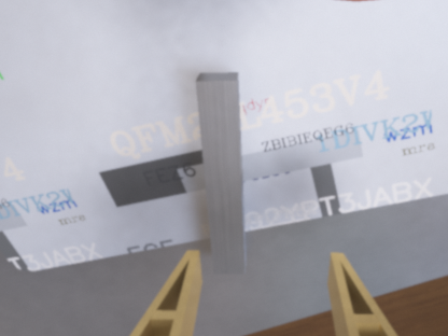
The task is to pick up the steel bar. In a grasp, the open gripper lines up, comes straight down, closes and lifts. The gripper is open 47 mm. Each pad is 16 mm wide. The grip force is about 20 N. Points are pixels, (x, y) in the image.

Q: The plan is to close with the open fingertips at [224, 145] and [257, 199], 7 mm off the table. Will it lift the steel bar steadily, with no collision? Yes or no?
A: No
